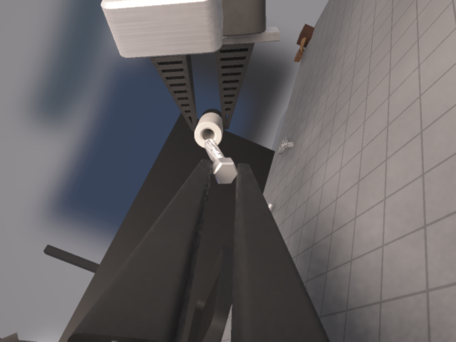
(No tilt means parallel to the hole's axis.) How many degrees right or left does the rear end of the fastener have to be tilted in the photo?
15.3° left.

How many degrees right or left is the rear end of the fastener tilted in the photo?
15.3° right.

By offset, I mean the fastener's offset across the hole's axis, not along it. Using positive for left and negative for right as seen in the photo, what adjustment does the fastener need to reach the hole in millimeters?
+2.7 mm

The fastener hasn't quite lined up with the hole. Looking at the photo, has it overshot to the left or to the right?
It has overshot to the right.
